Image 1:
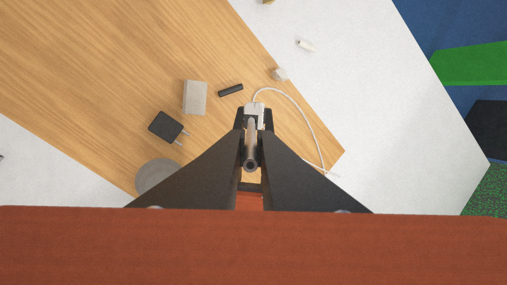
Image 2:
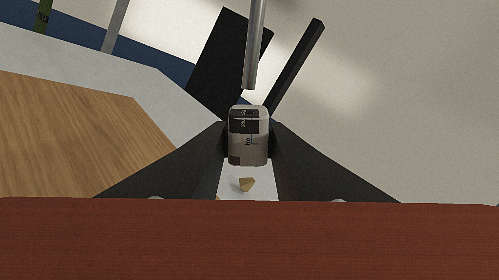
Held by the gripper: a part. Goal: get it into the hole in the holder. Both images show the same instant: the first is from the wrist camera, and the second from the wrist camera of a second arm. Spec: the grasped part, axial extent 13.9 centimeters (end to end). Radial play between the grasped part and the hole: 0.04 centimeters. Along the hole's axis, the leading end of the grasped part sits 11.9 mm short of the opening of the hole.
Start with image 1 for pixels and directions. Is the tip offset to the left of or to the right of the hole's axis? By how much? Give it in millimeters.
0 mm
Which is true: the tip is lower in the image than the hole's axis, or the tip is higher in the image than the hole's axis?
higher
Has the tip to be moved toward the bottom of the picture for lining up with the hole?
yes
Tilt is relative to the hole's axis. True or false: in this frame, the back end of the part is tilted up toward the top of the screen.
False
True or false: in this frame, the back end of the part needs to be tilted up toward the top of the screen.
True
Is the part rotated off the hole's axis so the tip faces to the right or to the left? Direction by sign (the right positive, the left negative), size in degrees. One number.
-6
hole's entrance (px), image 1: [252, 121]
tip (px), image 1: [251, 120]
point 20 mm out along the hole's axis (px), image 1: [250, 124]
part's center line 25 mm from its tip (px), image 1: [251, 124]
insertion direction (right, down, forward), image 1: [0.10, -0.20, 0.97]
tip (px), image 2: [248, 88]
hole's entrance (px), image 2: [247, 112]
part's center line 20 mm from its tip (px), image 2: [253, 47]
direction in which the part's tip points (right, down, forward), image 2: [-0.13, 0.92, 0.37]
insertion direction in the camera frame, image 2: [-0.02, 0.94, 0.35]
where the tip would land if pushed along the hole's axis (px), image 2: [247, 111]
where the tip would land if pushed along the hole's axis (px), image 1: [252, 119]
